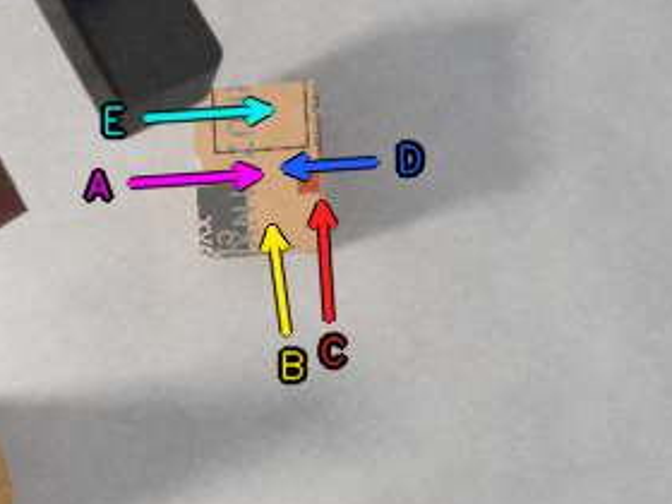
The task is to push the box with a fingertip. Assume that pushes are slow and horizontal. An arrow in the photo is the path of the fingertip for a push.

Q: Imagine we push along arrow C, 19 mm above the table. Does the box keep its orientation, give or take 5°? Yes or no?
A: No
